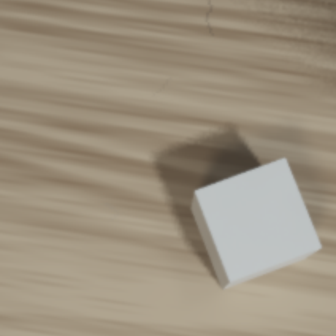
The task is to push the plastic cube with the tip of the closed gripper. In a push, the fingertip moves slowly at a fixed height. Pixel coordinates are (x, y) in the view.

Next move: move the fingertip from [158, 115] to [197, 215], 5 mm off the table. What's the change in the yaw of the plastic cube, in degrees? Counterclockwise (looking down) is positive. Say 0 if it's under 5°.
44
